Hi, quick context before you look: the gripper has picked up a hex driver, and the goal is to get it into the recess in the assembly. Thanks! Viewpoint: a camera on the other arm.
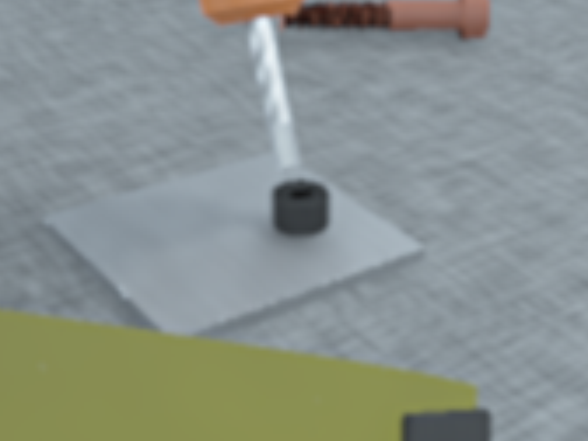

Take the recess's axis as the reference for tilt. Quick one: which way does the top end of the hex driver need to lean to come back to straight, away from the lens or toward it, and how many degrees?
Toward the lens, 18°
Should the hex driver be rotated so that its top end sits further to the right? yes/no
yes
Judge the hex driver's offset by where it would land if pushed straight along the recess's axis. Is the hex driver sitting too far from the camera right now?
Yes
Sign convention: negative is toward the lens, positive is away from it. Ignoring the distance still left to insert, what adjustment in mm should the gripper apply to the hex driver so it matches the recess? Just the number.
-5.3
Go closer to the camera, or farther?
Closer.
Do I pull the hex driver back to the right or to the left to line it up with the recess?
right
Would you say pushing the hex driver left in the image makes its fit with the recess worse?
Yes
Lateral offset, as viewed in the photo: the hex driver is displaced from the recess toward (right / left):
Left
